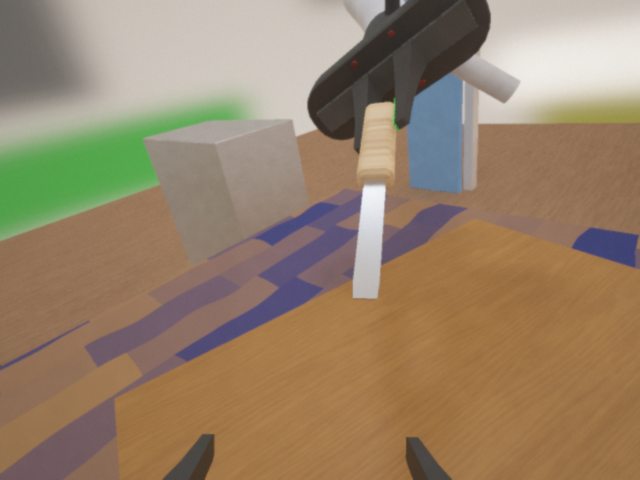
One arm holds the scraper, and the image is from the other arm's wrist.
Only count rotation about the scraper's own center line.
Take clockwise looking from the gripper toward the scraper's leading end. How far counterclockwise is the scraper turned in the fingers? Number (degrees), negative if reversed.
30.8
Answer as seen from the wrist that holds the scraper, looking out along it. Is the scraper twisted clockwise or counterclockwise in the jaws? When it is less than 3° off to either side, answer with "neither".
counterclockwise
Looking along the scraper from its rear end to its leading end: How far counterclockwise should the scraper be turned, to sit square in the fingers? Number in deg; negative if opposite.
-30.8
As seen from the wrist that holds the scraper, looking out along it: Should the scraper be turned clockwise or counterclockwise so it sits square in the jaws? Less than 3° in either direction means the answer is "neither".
clockwise
